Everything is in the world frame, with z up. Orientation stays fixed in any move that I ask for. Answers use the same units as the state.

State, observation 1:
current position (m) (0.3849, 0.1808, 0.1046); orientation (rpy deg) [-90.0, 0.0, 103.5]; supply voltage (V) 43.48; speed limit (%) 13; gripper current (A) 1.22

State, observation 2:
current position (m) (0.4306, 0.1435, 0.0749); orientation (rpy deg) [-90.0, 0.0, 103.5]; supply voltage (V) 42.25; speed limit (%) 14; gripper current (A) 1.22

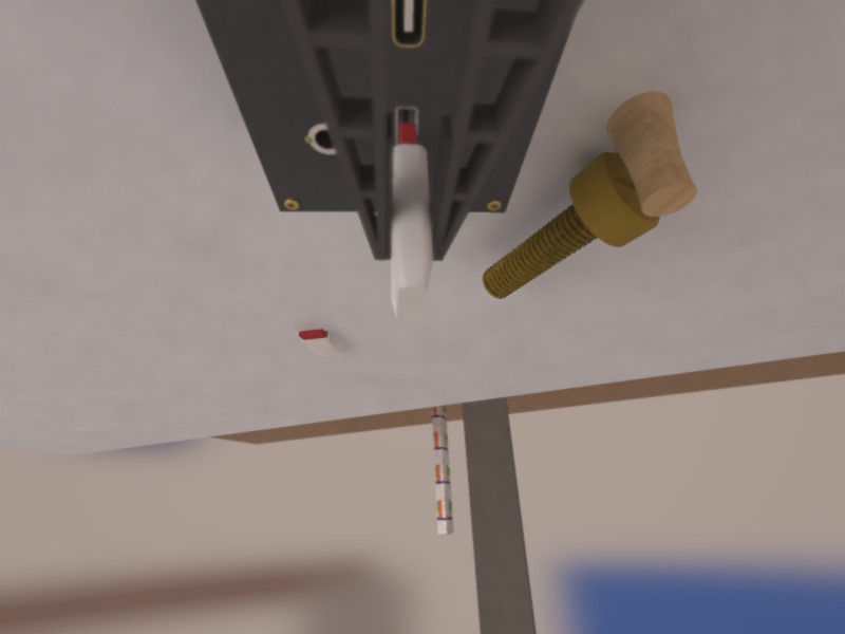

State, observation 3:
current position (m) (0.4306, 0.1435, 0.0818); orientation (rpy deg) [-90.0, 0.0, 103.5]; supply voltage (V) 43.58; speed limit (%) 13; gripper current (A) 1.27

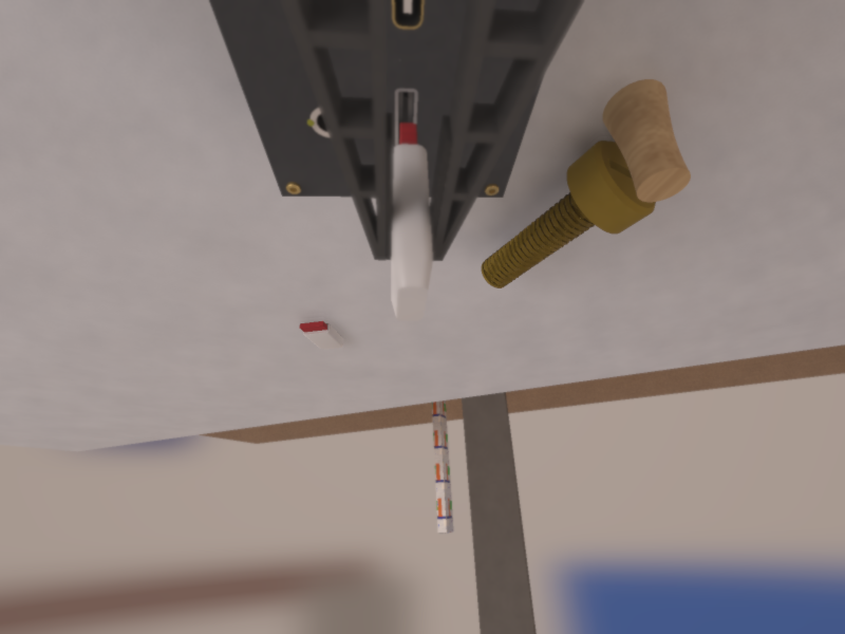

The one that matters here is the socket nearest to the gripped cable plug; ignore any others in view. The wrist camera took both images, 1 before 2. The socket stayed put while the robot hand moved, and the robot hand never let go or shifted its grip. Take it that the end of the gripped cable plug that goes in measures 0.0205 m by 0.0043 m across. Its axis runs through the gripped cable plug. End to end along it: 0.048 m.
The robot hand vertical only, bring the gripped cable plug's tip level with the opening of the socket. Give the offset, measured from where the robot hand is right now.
(0.0000, 0.0000, -0.0118)
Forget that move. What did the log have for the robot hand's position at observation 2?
(0.4306, 0.1435, 0.0749)
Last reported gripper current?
1.27 A
